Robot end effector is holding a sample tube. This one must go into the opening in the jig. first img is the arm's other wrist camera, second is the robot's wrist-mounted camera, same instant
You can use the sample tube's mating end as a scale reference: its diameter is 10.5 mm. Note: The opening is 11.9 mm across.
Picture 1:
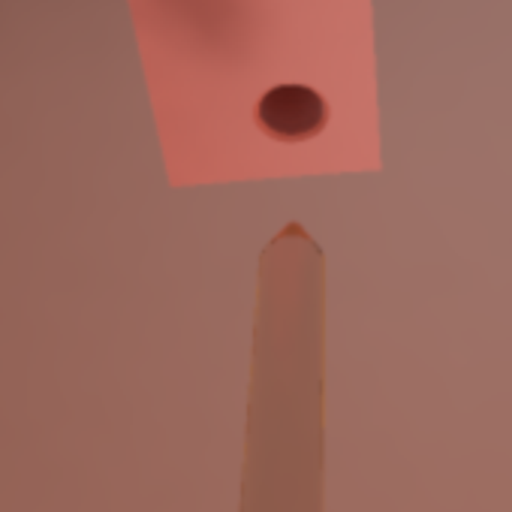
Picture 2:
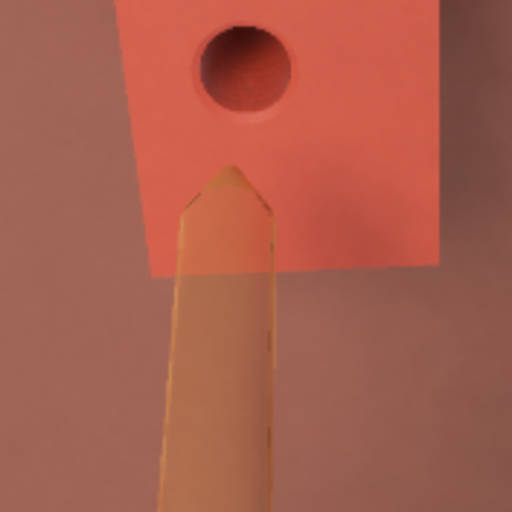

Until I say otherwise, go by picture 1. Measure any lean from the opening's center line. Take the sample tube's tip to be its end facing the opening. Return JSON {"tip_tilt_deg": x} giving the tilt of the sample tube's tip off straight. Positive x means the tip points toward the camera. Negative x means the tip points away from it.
{"tip_tilt_deg": -7}
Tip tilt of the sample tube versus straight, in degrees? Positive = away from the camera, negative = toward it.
+7°
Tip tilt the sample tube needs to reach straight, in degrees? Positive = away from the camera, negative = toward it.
-7°
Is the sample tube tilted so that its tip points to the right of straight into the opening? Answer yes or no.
yes
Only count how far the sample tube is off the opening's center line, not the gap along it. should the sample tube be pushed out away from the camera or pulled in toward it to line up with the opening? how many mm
pulled in toward the camera, 1 mm
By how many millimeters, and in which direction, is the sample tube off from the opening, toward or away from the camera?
1 mm away from the camera
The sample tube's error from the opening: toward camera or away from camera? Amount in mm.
Away from camera, 1 mm.
